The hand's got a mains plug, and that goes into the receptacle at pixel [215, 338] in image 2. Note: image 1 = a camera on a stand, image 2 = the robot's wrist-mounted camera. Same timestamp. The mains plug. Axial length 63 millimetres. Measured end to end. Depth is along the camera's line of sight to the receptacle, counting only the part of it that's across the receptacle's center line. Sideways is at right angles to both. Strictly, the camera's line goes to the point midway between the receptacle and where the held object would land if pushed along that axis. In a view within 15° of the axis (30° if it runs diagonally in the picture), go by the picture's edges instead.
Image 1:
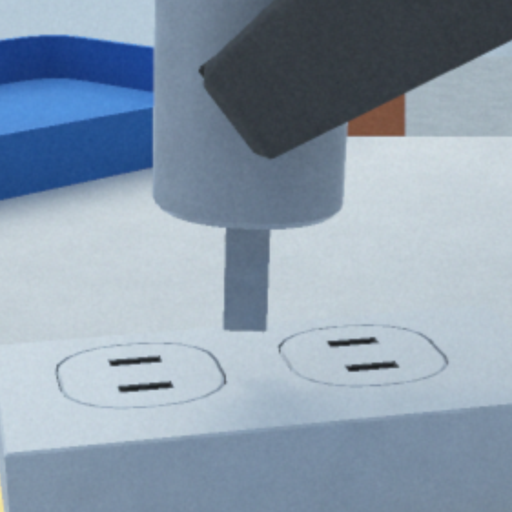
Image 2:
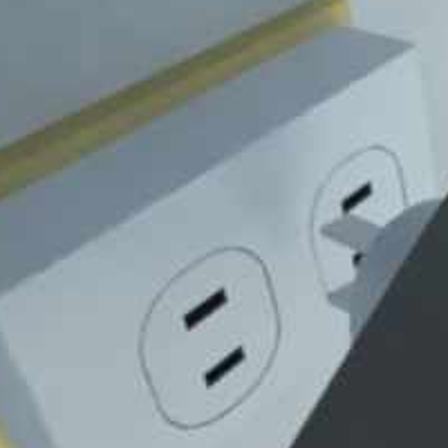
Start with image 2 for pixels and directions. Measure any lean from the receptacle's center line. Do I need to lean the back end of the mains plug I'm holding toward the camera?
No.

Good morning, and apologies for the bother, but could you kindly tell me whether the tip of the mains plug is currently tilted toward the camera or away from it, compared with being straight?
Away

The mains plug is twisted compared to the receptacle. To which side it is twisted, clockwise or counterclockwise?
Clockwise

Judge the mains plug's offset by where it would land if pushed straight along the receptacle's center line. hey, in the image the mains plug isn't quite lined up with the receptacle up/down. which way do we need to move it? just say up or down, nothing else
down

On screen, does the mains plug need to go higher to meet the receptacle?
No

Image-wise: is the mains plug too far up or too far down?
Too far up

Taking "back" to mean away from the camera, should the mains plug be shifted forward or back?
forward

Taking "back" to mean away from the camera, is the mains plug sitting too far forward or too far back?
too far back
